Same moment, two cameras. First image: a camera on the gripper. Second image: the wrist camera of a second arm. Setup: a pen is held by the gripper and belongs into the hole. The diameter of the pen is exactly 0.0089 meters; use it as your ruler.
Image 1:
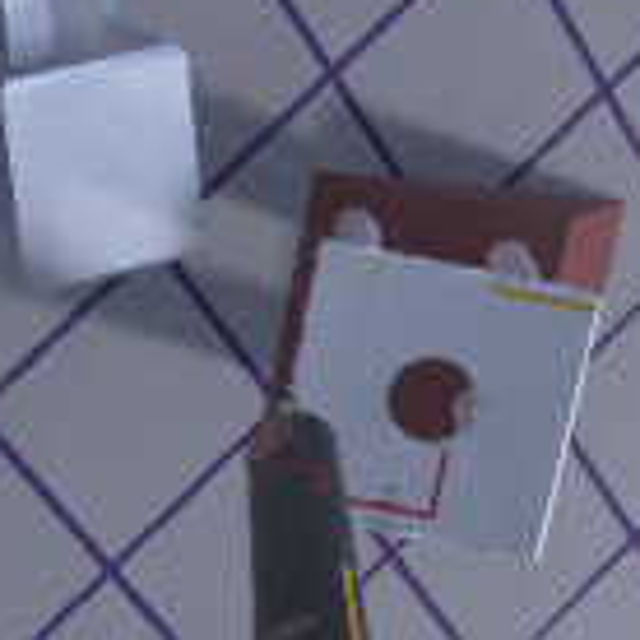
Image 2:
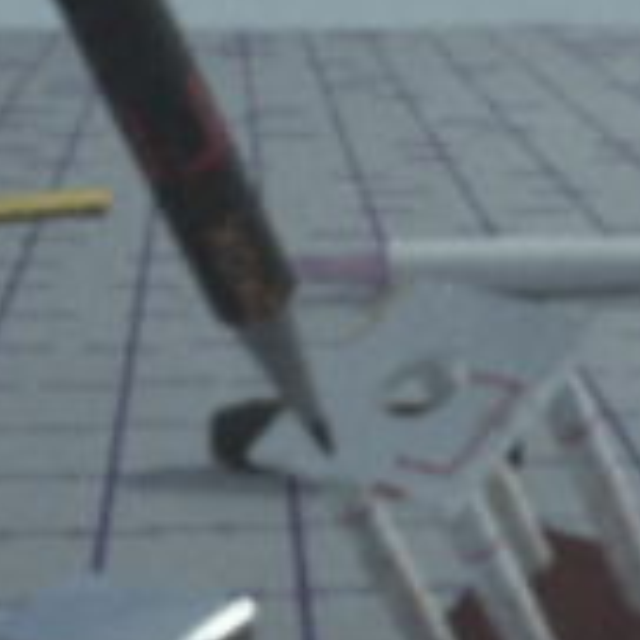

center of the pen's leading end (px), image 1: (287, 397)
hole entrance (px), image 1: (431, 402)
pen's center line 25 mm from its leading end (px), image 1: (294, 469)
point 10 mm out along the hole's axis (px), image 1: (436, 427)
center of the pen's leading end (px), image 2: (330, 454)
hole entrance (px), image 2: (421, 383)
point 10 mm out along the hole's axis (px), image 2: (386, 312)
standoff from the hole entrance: 4.3 mm
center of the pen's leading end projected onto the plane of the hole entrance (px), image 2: (346, 483)
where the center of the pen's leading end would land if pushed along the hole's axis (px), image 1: (287, 387)

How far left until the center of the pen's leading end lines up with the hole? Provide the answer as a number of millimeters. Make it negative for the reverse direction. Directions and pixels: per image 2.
-11.8

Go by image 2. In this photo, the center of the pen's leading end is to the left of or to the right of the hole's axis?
left

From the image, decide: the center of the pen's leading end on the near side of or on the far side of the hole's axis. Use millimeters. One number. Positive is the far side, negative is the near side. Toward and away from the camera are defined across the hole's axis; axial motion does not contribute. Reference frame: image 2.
-9.5

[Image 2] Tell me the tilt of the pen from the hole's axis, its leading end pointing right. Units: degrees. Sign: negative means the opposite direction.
-2.2

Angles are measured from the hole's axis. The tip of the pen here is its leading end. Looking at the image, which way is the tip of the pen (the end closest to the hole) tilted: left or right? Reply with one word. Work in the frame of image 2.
left
